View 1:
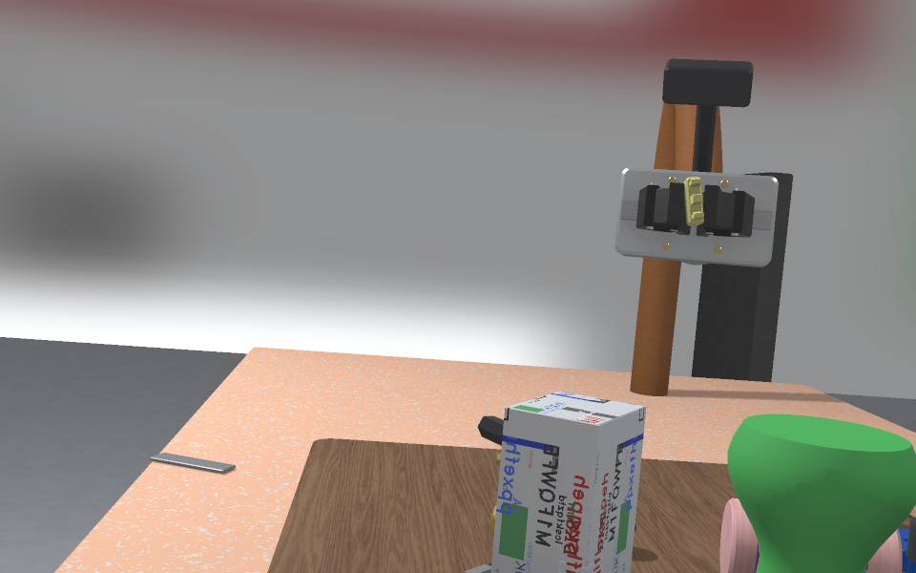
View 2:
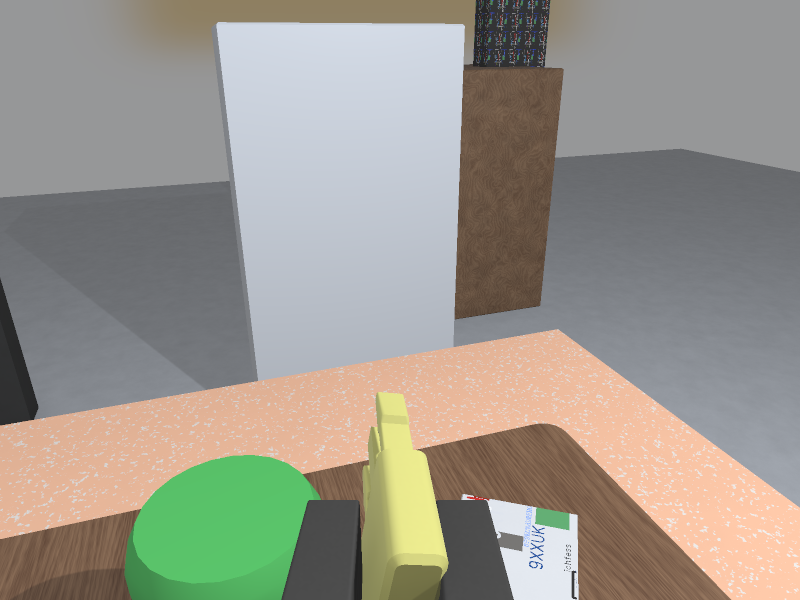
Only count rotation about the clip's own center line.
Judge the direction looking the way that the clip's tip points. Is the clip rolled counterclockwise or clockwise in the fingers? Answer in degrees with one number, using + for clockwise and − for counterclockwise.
9.5

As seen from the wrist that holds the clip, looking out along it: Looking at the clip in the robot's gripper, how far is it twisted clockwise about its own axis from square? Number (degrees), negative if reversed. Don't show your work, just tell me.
9.5
